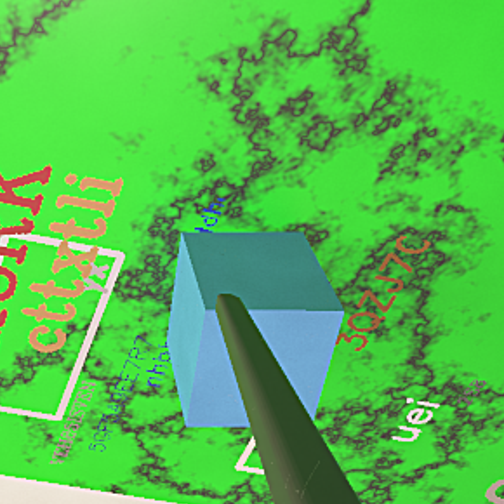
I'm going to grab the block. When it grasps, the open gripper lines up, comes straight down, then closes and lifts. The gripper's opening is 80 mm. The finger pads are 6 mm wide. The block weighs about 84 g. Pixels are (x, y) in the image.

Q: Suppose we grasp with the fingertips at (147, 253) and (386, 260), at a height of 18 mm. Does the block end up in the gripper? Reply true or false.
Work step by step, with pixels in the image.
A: Way in: clear.
The fingers overlap it by 22 mm from their tips.
They only catch its edge, so the first finger pushes it aside.
Answer: false
